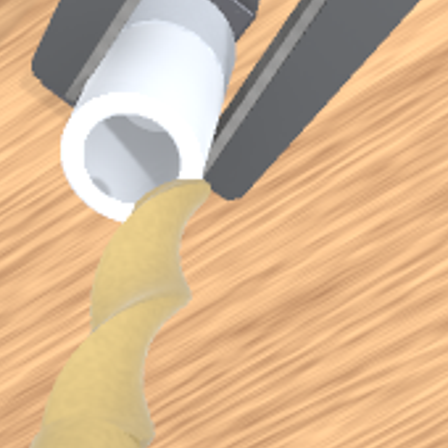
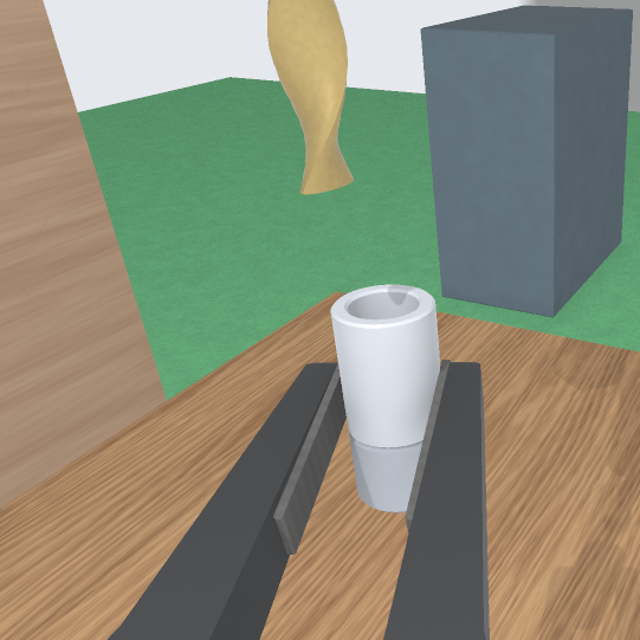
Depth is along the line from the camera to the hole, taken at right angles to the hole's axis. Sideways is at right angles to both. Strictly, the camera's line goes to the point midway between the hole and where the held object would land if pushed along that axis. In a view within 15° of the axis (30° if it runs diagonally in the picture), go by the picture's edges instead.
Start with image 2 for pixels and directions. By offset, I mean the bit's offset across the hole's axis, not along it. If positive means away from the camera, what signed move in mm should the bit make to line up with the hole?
+7.6 mm

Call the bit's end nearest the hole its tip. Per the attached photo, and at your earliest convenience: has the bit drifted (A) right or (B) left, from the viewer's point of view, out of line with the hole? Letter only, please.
B

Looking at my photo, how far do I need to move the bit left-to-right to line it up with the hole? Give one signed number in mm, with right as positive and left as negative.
+5.5 mm
